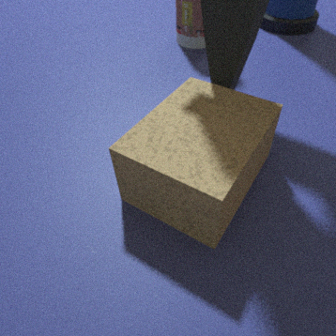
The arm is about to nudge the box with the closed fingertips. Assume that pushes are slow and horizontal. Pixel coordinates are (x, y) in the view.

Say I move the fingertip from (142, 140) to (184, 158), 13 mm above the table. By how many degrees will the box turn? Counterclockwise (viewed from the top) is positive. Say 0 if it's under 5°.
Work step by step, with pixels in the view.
In the view, it goes mostly right.
The center of mass is at (201, 152). Projected to the push's height, it's at (200, 164).
The push's line passes through the center of mass.
Pushing right, through the center of mass, slides it with almost no turn.
Answer: 0
